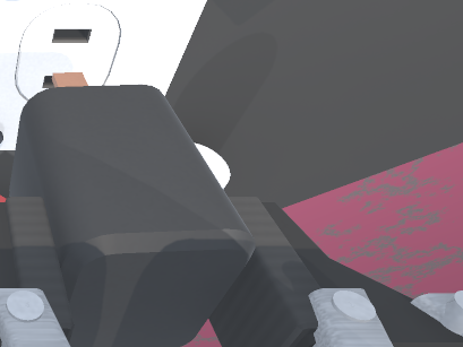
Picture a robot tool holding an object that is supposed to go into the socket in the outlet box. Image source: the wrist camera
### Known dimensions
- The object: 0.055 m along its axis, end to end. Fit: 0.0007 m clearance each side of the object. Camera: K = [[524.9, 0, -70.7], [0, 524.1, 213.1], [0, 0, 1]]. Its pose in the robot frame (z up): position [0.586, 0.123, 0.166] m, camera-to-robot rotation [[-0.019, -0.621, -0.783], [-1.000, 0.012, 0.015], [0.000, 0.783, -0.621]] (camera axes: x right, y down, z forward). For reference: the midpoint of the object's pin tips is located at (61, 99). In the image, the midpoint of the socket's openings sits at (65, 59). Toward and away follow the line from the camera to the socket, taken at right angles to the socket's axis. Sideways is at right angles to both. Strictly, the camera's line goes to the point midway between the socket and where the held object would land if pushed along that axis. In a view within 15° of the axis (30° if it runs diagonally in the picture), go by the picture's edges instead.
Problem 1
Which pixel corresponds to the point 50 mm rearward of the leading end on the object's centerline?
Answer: (132, 282)
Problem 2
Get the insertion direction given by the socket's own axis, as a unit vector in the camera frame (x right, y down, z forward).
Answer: [0.00, -0.78, 0.62]
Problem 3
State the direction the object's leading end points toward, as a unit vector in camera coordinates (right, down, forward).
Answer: [-0.05, -0.72, 0.69]
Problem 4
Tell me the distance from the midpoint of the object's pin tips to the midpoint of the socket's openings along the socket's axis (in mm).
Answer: 12.2 mm
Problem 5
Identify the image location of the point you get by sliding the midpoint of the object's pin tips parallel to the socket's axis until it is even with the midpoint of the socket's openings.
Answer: (53, 66)
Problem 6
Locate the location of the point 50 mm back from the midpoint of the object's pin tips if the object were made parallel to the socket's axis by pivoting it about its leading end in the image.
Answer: (108, 297)
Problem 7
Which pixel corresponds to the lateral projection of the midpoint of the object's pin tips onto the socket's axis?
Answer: (74, 93)
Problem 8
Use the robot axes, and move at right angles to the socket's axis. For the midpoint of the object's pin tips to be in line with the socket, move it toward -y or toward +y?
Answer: -y
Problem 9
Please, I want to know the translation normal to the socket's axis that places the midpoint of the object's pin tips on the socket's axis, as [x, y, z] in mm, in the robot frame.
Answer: [1.8, -2.7, 0.0]
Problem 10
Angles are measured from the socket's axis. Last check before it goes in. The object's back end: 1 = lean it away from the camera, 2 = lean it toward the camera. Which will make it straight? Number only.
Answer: 1
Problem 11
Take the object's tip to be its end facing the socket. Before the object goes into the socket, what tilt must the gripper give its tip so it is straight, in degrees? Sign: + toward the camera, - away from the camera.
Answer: +4°
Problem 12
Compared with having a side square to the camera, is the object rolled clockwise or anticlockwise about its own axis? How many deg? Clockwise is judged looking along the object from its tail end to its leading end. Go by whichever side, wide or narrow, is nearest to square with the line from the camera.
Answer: clockwise, 27°
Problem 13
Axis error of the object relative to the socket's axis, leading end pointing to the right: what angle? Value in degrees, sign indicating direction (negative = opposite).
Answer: -5
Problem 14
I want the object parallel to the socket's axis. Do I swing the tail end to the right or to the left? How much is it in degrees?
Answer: left, 5°
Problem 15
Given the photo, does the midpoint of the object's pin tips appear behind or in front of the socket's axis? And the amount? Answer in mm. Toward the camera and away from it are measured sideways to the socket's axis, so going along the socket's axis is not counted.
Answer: behind, 0.7 mm
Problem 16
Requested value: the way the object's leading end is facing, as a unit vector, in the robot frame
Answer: [-0.09, 0.05, -0.99]
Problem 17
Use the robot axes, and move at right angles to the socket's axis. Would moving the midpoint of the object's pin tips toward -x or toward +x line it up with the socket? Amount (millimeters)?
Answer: +x, 1.8 mm
